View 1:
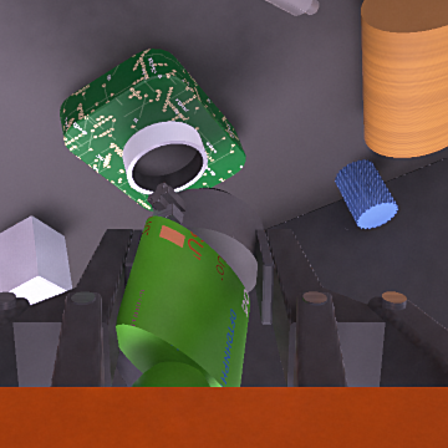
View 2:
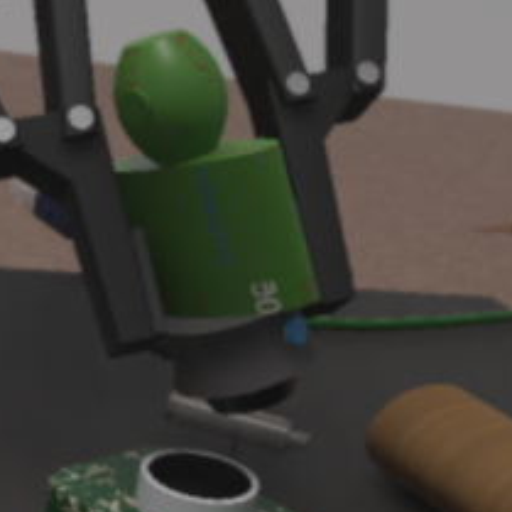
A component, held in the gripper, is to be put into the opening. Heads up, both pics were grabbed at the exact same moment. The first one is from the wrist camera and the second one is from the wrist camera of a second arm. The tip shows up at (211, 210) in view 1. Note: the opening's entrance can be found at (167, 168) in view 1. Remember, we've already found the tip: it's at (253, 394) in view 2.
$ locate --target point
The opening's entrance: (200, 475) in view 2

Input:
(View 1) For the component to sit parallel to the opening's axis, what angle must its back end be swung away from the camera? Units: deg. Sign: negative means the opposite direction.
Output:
13
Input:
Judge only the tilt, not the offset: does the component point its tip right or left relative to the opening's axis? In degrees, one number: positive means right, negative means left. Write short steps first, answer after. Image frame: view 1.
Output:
Tip at (211, 210)
50 mm back along its center line: (178, 375)
If it were straight, that would be at (270, 385)
The difference has a component of 84.4 px left
At about 4.5 px/mm, that's 84.4 / 4.5 = 18.8 mm
Its back end leans asin(18.8 / 50) = 22° that way, so its tip points right
=> 22
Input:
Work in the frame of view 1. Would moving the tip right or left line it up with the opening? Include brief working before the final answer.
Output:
Tip at (211, 210), opening at (167, 168)
Gap along the axis ≈ 18.0 mm
Pushed straight in, it lands at (195, 162)
Its miss has a component of 27.9 px right
Scale that way ≈ 3.41 px/mm
Offset = 27.9 / 3.41 = 8.2 mm
=> left
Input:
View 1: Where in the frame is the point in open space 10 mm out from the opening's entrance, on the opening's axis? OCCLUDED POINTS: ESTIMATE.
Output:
(175, 195)
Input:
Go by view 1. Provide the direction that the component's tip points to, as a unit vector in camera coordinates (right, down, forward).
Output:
[0.16, -0.66, 0.73]
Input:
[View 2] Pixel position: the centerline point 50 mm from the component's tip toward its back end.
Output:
(186, 155)
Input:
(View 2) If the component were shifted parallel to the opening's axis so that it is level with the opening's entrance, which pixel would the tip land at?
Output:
(237, 475)
